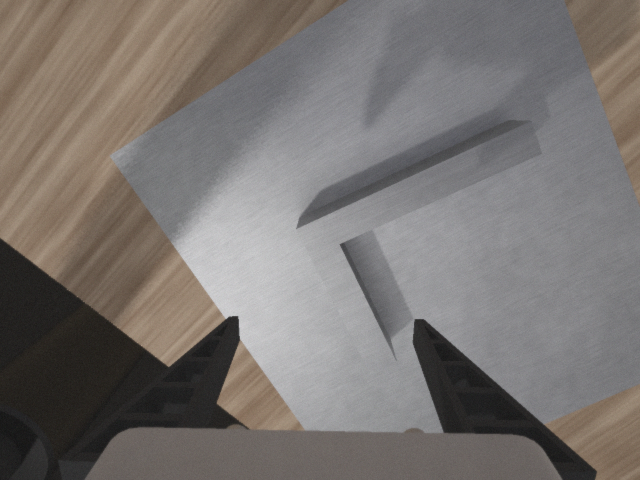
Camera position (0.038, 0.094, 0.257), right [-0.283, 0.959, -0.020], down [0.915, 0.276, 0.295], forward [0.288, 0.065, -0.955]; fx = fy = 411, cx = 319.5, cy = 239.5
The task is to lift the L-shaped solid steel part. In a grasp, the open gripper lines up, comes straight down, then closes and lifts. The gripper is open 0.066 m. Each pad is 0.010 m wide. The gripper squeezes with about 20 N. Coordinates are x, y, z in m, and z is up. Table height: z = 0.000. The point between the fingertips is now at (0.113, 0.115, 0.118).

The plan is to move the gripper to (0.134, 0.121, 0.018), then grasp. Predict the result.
It swings in the fingers, since they grip too far from its center of mass.

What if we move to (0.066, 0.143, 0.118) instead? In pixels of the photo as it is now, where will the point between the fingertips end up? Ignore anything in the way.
(439, 237)

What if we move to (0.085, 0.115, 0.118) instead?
(348, 264)

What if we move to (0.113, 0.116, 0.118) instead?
(326, 329)

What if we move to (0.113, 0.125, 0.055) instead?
(344, 274)
